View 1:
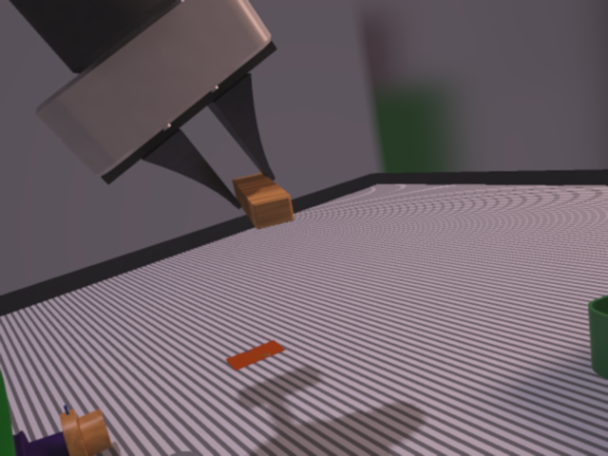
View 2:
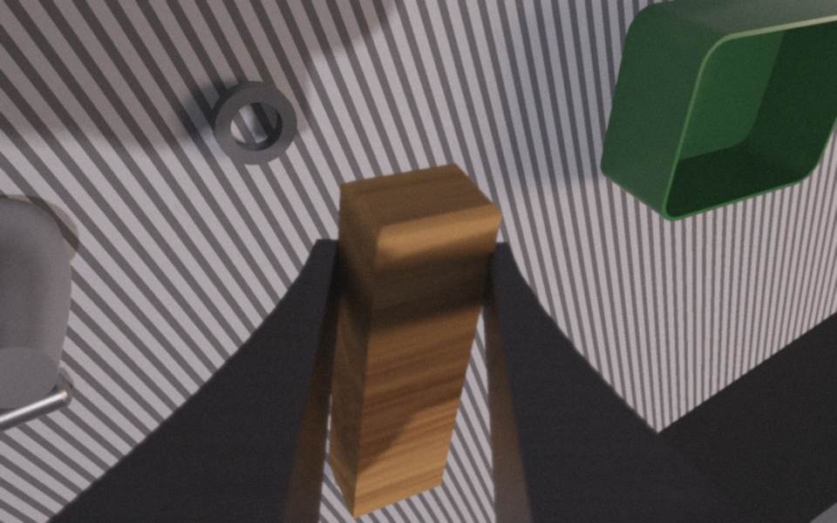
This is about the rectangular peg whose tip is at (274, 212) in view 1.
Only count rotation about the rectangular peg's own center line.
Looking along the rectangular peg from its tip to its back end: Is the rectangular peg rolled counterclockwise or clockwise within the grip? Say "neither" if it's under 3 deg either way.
clockwise
